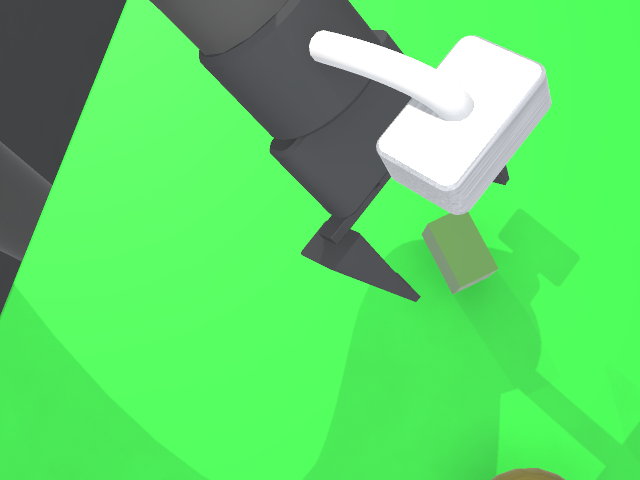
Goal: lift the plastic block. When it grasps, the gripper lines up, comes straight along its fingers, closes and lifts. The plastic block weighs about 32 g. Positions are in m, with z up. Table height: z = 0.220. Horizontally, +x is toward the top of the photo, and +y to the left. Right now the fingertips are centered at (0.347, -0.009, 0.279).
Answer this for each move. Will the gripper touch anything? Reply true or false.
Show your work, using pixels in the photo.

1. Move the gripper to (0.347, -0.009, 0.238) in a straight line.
Path of the gripper's tip: (455, 237) to (445, 251)
Height above the table: 0.059 m to 0.018 m
Nothing is in the way.
Answer: false
